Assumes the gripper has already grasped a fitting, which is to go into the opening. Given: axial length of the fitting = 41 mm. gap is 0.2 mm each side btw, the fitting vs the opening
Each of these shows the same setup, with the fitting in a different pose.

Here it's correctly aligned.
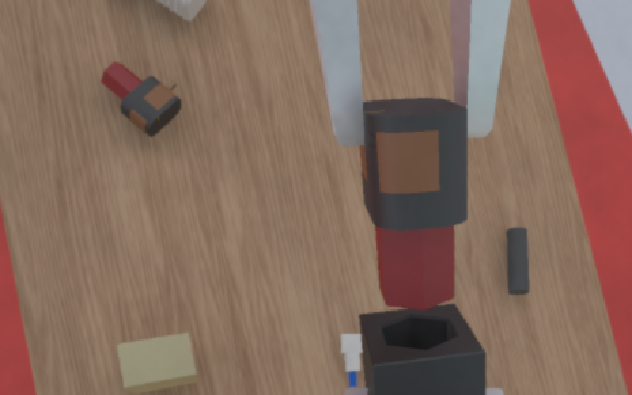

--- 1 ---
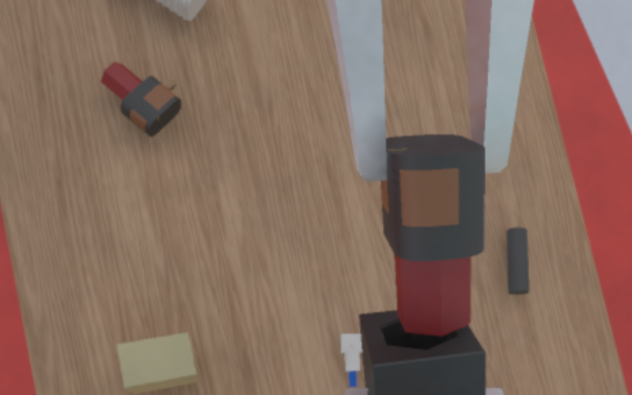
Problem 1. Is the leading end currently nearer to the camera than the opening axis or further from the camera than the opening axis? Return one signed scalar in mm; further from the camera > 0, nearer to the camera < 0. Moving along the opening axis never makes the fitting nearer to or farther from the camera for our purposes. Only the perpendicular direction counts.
2.6
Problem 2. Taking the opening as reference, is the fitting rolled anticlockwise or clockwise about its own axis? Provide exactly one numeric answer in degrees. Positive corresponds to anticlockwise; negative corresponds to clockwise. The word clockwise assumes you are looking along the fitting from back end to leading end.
0
